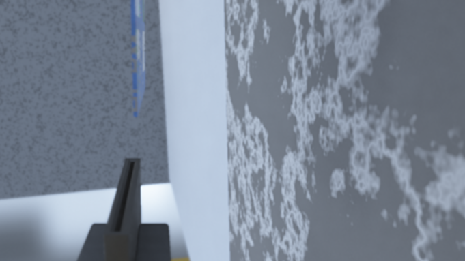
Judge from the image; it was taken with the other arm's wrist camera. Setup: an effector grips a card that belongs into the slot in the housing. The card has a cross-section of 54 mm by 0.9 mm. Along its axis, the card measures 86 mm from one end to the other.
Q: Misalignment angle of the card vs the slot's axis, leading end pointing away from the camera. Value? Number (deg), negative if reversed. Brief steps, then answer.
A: If it were straight, the card would be seen about 83° from end-on
It's seen about 82° from end-on
Its rear end leans 83 - 82 = 1° closer to the camera, so its leading end points farther from the camera
So: 1

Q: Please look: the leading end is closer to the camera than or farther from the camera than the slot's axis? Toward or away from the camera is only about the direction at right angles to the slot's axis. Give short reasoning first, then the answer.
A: Leading end at (140, 98), slot at (126, 186)
Gap along the axis ≈ 22.0 mm
Pushed straight in, it lands at (141, 173)
Its miss has a component of 13.0 px farther from the camera
Scale that way ≈ 1.11 px/mm
Offset = 13.0 / 1.11 = 11.7 mm
So: farther
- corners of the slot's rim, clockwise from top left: (130, 160), (134, 160), (120, 228), (114, 228)
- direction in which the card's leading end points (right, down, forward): [0.00, 0.94, 0.34]
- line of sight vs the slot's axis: 71°
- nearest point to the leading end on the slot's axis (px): (124, 104)
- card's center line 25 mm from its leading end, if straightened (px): (139, 1)
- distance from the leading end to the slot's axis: 12.5 mm
